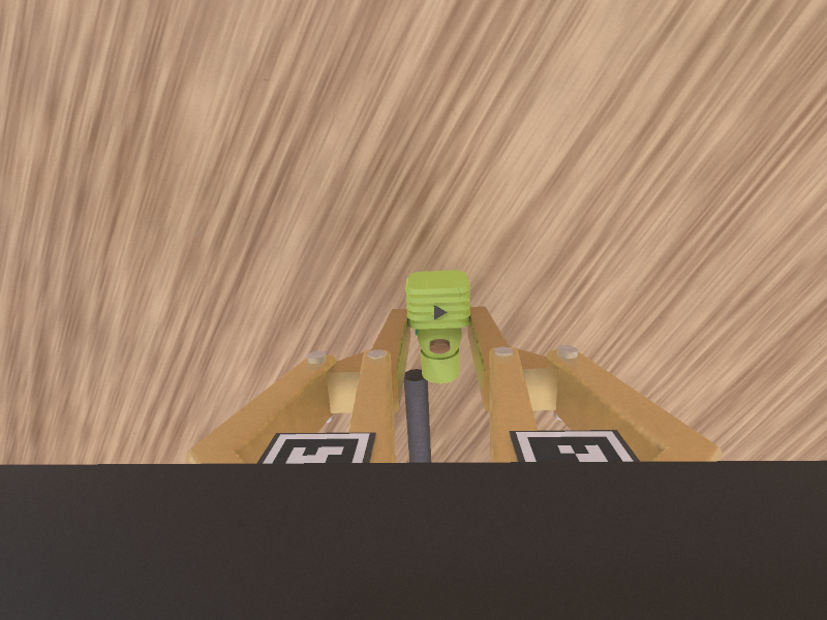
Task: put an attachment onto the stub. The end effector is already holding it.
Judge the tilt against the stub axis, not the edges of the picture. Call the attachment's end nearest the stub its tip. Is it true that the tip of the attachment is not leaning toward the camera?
Yes
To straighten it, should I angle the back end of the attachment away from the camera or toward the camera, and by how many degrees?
Away from the camera, 3.5 degrees
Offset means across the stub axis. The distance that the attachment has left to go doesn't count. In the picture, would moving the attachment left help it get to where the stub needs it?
Yes
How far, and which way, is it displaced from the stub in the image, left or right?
9.6 mm right
